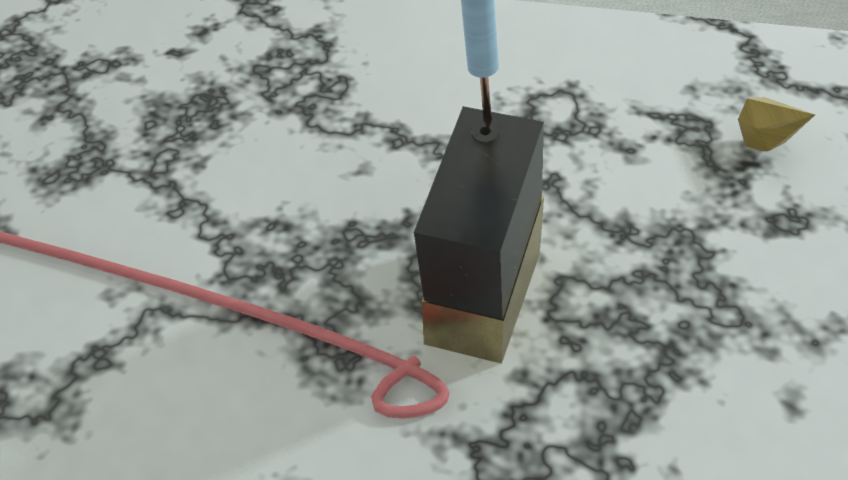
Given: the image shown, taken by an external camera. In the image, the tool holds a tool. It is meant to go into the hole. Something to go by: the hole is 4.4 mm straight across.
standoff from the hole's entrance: 1.1 mm
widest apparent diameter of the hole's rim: 11 px
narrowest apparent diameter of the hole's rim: 9 px
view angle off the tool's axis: 43 degrees

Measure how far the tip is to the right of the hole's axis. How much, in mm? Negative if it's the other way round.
1.2

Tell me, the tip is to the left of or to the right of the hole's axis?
right
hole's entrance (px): (485, 130)
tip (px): (488, 128)
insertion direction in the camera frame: [0.07, 0.56, 0.83]
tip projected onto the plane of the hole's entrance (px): (488, 130)

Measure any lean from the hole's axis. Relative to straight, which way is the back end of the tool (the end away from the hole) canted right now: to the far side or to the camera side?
Far side

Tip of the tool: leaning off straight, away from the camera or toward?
Toward

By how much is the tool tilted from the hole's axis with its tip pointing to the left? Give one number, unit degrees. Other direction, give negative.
-2

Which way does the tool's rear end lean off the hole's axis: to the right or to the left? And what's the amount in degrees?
left, 2 degrees
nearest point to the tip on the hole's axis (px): (485, 129)
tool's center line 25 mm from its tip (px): (484, 82)
